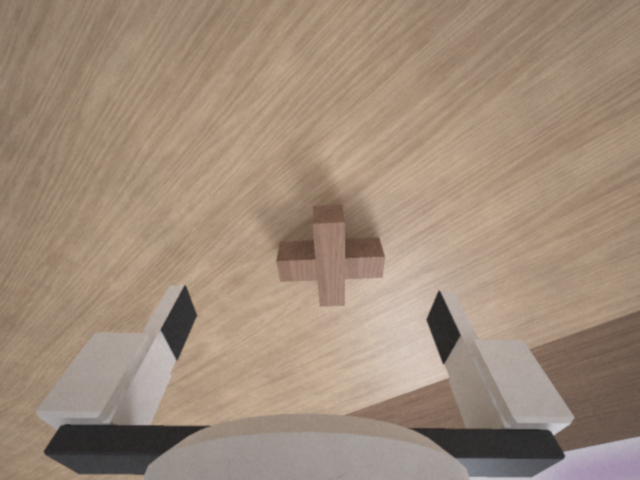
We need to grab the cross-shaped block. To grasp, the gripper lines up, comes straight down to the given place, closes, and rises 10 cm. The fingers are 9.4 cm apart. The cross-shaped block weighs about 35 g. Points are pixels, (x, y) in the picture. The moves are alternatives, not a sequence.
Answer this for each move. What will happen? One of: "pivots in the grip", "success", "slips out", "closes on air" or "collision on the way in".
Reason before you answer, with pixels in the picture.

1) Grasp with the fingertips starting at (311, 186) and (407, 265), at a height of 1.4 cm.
Way in: clear.
The fingers overlap it by 0.8 cm from their tips.
They meet a corner or a slope.
That's too steep for friction to hold.
Answer: slips out

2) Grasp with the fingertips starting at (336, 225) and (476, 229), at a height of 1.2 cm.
Way in: a finger hits the cross-shaped block at (336, 245).
Answer: collision on the way in

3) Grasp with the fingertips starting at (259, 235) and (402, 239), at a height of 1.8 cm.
Way in: clear.
The fingers overlap it by 0.4 cm from their tips.
Width at the pads: 2.0 cm
Once gripped, the pads press on it head-on.
Weight: about 35 g
Center of mass: (330, 259), 2.5 cm horizontally from the middle of where it's gripped
The pads can hold that.
Answer: success
